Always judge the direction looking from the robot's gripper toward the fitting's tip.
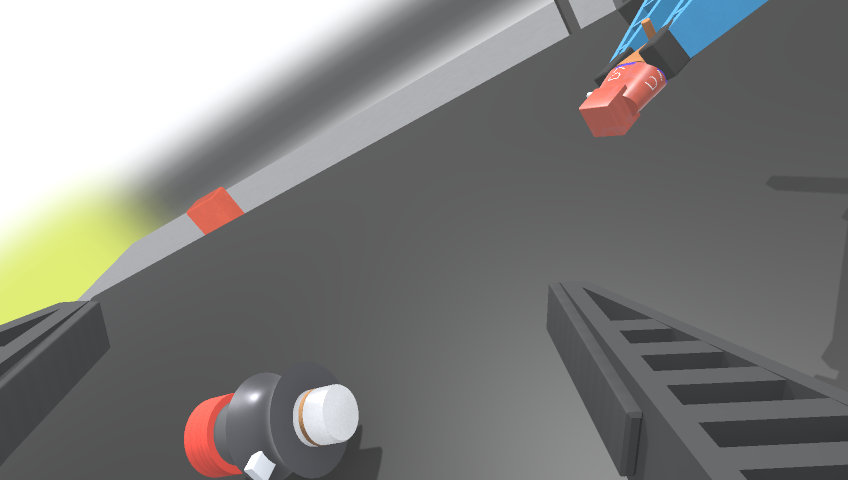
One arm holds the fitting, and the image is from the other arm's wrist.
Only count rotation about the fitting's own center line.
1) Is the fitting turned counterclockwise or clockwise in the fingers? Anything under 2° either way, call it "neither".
counterclockwise
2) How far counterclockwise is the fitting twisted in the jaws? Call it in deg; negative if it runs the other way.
17
